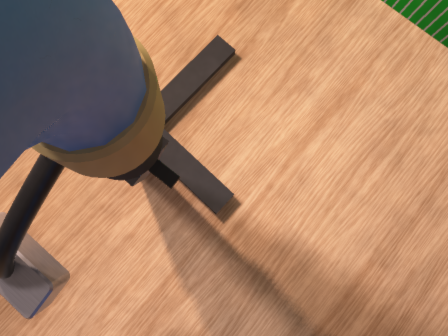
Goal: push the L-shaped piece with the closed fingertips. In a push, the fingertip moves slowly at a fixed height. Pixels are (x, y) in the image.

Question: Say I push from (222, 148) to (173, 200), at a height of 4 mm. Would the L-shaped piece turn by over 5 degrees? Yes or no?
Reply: Yes
